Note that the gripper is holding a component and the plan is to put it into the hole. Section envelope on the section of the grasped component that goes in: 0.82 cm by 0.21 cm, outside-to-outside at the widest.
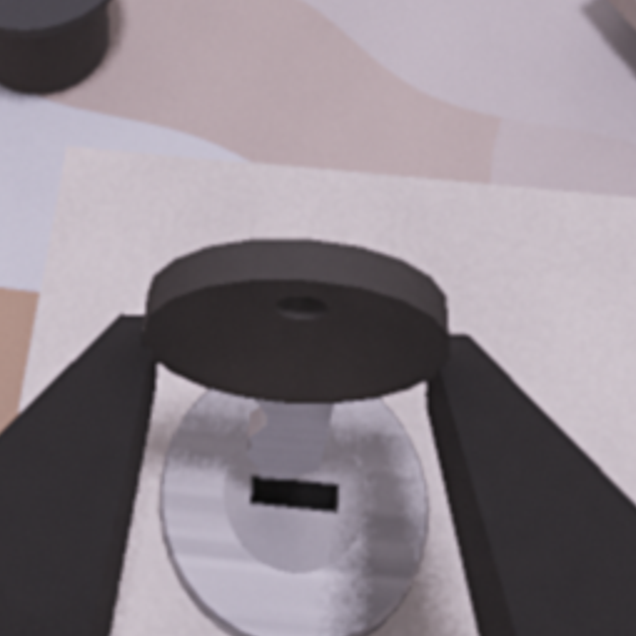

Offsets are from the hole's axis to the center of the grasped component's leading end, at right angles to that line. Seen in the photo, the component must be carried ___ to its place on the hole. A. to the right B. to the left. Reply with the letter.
A
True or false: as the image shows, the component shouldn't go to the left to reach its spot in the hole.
True
